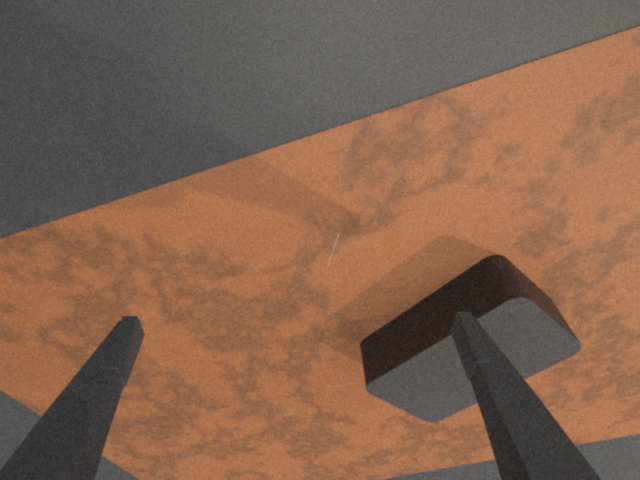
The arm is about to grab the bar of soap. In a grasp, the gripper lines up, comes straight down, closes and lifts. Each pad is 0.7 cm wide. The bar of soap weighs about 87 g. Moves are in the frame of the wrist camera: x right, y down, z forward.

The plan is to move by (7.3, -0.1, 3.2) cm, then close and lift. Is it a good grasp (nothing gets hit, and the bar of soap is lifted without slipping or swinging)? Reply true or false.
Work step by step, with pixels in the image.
Open fingertips: (351, 305) and (598, 303)
Their height above the table: 1.2 cm
Way in: clear.
The fingers overlap it by 1.2 cm from their tips.
They meet a corner or a slope.
That's too steep for friction to hold.
Answer: false

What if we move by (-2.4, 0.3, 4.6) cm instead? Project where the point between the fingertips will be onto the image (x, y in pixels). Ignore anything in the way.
(251, 309)

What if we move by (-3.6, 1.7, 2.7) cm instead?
(215, 352)
